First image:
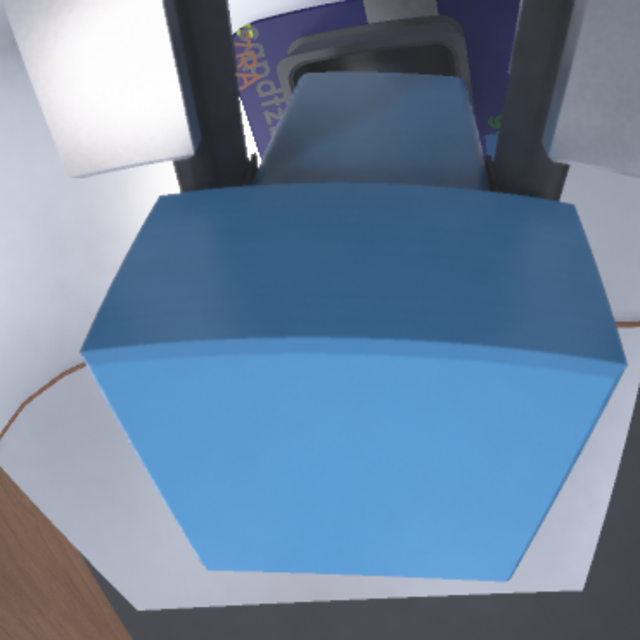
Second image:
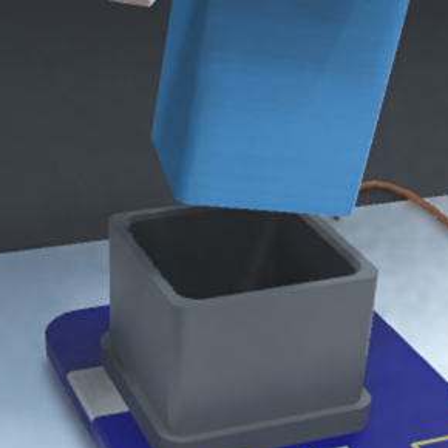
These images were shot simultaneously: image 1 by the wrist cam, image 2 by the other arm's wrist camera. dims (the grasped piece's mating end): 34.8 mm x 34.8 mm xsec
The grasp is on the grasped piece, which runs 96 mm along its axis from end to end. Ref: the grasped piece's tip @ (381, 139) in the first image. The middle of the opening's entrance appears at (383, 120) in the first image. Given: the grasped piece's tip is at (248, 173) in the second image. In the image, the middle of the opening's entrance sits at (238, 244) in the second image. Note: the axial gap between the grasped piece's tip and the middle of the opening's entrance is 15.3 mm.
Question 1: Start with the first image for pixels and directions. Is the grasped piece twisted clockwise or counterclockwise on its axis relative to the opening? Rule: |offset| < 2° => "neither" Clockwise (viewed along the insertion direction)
clockwise
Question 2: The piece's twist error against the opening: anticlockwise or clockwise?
The twist error is clockwise.
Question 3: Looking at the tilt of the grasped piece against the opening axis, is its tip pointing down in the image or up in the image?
up
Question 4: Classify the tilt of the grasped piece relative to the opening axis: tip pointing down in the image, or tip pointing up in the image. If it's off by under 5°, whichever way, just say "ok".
up
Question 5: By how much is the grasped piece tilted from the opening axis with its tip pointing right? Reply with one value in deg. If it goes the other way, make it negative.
0
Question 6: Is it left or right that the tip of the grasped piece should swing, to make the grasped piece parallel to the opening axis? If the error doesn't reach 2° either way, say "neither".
neither
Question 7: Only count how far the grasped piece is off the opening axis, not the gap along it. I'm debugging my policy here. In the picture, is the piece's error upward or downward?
Downward
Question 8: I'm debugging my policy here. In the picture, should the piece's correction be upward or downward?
Upward
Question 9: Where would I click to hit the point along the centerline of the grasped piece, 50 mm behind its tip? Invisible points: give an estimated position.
(370, 258)
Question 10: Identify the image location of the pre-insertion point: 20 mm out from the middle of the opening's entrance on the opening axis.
(381, 141)
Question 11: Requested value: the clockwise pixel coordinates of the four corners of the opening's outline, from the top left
(288, 68), (452, 43), (469, 177), (324, 196)
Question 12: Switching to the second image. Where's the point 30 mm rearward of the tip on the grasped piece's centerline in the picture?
(280, 18)
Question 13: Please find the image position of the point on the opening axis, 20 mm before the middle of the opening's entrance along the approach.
(244, 150)
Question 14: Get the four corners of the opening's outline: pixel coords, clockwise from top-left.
(122, 219), (284, 196), (363, 270), (185, 299)
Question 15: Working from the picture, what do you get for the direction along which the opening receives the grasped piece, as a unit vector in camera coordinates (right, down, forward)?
[0.00, 0.81, 0.59]
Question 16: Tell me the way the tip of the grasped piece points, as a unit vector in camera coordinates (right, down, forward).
[-0.14, 0.81, 0.58]
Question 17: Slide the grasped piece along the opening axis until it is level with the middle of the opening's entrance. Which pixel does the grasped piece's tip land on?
(243, 244)
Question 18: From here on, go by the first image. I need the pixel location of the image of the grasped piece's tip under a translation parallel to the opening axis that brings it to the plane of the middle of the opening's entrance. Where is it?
(382, 124)
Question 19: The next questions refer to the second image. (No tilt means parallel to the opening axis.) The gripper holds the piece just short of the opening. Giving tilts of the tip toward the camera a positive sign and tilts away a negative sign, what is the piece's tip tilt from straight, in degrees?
+2°
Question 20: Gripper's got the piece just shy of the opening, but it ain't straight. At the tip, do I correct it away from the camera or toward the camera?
Away
